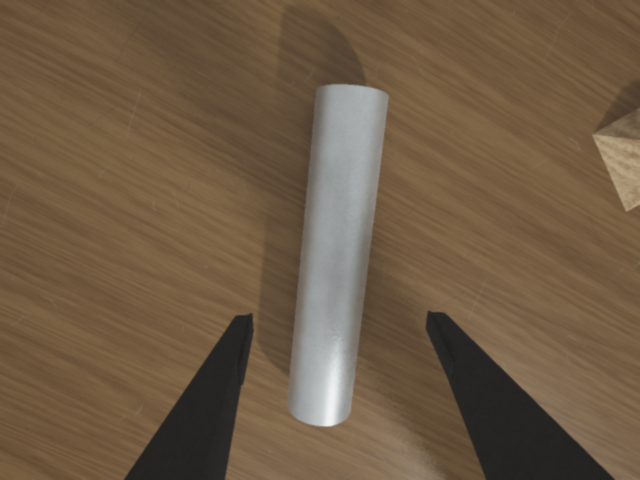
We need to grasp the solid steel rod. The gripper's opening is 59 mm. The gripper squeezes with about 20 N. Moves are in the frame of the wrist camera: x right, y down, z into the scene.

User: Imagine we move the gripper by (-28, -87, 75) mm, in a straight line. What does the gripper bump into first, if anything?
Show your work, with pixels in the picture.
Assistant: Path of the gripper's tip: (340, 320) to (279, 127)
Height above the table: 121 mm to 32 mm
After 108 mm, a finger hits the solid steel rod at (349, 145).
Answer: The solid steel rod
